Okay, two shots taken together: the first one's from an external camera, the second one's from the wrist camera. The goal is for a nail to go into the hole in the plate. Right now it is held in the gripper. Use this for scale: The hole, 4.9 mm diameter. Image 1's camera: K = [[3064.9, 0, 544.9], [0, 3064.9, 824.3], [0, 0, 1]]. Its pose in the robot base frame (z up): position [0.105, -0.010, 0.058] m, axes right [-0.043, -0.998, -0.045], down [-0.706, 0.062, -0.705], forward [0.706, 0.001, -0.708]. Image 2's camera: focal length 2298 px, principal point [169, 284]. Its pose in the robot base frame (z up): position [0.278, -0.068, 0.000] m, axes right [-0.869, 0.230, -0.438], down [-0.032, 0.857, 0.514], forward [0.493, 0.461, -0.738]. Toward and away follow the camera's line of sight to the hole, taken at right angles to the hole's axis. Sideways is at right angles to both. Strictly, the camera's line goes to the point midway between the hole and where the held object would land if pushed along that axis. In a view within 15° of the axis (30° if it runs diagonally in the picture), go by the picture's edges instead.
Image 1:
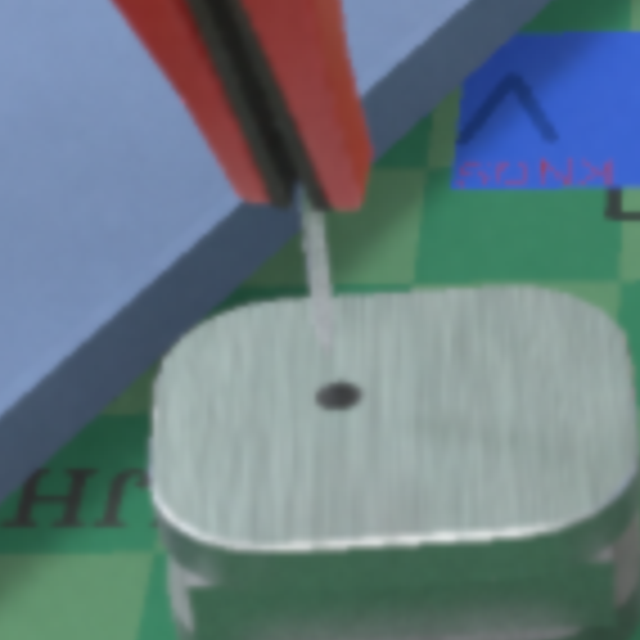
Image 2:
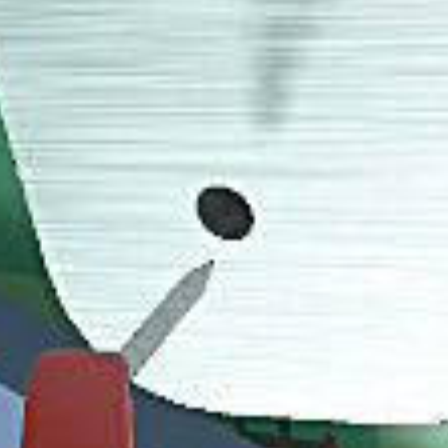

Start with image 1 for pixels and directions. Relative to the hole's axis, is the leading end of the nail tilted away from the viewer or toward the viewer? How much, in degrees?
0 deg
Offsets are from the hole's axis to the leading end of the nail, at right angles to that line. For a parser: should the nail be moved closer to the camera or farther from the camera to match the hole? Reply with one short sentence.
It should be moved farther from the camera.
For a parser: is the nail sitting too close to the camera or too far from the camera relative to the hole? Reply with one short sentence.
It is too close to the camera.
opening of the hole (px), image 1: [338, 396]
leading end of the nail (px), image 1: [328, 356]
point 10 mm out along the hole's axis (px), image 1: [329, 316]
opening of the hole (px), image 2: [224, 213]
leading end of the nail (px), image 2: [212, 261]
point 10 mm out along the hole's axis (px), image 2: [167, 279]
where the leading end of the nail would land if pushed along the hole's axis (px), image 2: [249, 218]
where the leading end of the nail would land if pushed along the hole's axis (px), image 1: [334, 408]
